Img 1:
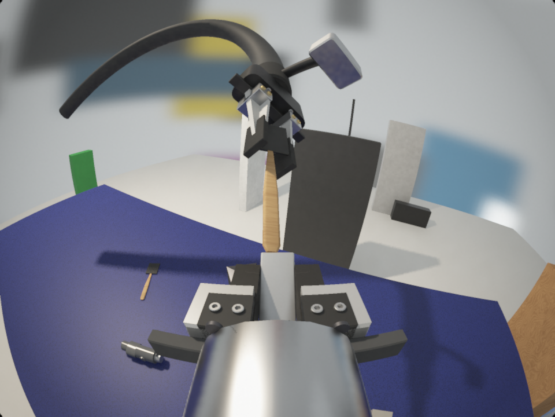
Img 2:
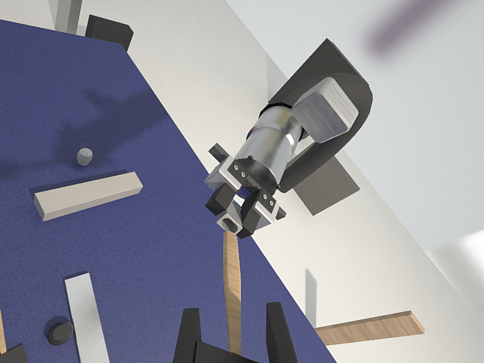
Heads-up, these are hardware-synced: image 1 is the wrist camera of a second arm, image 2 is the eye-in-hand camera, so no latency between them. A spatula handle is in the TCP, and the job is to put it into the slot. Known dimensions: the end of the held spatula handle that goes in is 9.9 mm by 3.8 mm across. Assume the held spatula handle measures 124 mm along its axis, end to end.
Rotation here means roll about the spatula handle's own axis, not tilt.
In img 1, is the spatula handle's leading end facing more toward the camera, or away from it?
Toward
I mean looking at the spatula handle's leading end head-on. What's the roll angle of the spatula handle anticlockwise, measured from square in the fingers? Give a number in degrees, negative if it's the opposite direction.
32
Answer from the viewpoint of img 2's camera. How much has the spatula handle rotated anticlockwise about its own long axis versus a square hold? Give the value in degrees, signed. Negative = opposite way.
-32
